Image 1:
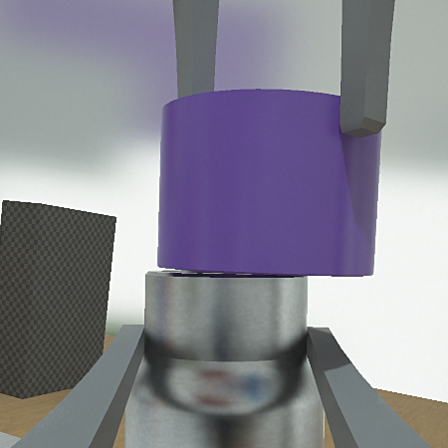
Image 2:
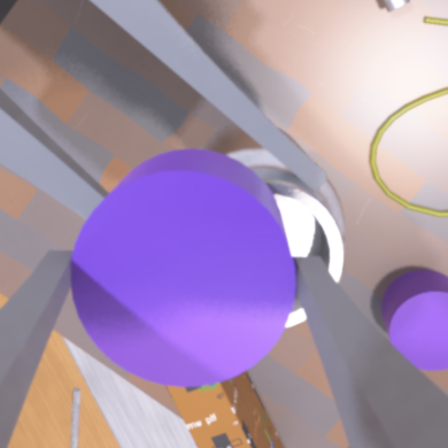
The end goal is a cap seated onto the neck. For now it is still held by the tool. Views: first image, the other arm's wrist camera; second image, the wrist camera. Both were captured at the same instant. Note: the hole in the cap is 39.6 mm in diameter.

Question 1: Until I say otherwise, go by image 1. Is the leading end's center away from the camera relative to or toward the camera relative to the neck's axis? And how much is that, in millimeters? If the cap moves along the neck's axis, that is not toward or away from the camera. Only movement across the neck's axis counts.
15.7 mm toward
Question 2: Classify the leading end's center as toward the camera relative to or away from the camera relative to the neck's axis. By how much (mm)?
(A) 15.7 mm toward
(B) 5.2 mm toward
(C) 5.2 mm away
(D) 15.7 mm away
A
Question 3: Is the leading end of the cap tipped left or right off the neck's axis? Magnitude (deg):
1° left
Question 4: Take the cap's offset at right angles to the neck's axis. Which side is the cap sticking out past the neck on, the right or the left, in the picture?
right
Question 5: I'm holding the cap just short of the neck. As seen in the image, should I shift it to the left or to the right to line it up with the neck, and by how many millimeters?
To the left, 8.2 mm
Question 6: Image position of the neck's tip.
[226, 271]
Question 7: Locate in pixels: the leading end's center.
[264, 270]
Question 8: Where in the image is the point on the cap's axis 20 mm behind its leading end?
[268, 172]
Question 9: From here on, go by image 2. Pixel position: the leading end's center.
[192, 240]
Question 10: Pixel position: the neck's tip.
[265, 257]
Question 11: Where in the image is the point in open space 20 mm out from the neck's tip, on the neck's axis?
[270, 283]
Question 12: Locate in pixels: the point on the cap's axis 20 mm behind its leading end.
[185, 265]
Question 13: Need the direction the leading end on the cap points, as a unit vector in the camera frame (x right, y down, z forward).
[0.09, -0.21, 0.97]
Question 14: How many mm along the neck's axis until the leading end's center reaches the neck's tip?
0.7 mm
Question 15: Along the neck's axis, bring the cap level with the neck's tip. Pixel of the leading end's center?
[192, 240]
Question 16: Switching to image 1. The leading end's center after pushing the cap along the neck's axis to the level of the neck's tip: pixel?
[264, 274]
